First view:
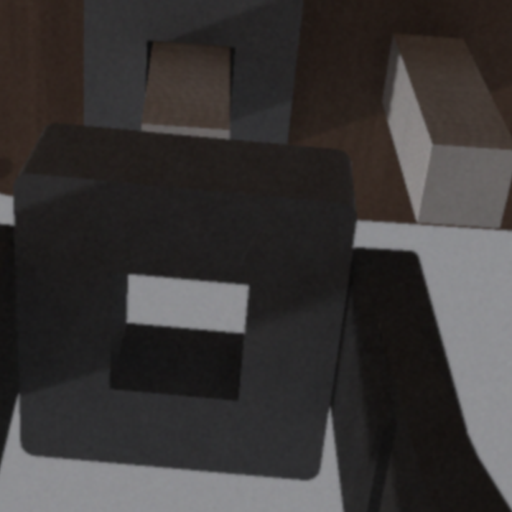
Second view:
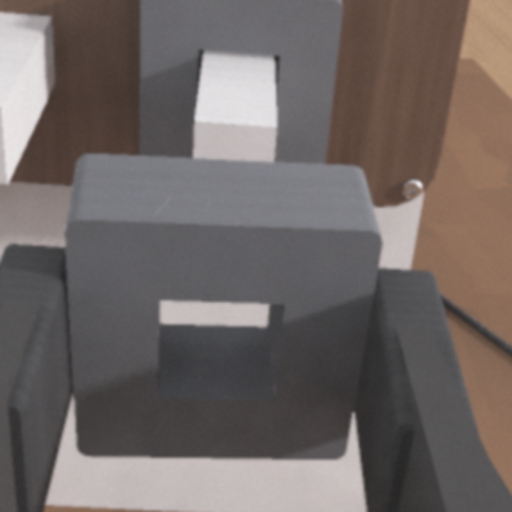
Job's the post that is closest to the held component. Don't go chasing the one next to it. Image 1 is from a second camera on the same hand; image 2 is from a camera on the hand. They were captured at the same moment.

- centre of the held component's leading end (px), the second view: (216, 280)

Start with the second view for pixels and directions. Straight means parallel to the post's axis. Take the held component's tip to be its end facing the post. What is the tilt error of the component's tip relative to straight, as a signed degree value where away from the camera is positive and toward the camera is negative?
-4°

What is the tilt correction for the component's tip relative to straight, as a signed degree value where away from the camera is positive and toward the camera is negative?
+4°
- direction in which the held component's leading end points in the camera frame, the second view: [-0.07, -0.65, 0.76]
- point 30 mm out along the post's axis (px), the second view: (229, 245)
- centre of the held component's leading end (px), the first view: (188, 275)
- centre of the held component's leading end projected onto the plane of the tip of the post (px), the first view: (194, 155)
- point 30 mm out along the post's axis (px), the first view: (177, 264)
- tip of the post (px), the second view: (233, 162)
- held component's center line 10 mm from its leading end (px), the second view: (218, 321)
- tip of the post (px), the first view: (183, 167)
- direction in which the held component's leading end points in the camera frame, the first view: [0.04, -0.53, 0.84]

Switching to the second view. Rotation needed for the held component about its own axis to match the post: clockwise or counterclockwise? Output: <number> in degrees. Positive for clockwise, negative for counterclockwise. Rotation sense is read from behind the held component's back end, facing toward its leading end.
0
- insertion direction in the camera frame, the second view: [-0.01, -0.59, 0.81]
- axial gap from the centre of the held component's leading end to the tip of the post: 36 mm

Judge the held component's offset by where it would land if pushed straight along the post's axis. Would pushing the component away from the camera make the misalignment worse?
Yes

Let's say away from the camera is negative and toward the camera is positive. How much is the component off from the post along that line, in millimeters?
-2 mm
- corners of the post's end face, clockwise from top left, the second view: (194, 120), (276, 126), (270, 202), (192, 196)
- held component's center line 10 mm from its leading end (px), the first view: (182, 311)
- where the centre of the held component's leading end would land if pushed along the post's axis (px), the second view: (223, 174)
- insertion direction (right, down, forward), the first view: [-0.01, -0.59, 0.80]
